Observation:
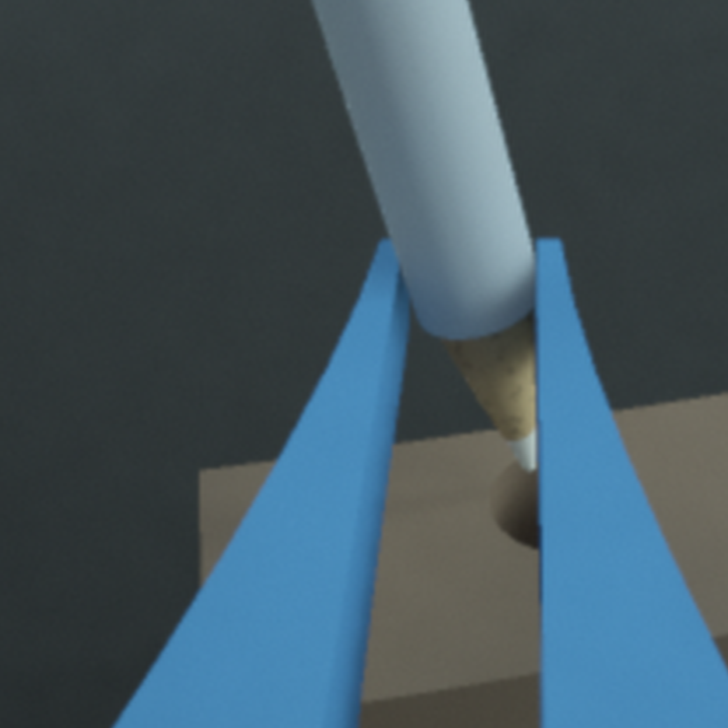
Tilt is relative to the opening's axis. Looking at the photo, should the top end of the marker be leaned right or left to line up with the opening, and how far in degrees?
Right, 13°
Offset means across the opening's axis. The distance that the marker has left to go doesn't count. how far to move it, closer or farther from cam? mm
closer, 2.9 mm
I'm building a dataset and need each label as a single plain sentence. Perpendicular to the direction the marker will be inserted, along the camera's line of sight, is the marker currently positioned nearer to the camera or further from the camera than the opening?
It is positioned further from the camera.
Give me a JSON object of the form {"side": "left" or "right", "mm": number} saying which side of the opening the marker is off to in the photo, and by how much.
{"side": "left", "mm": 5.1}
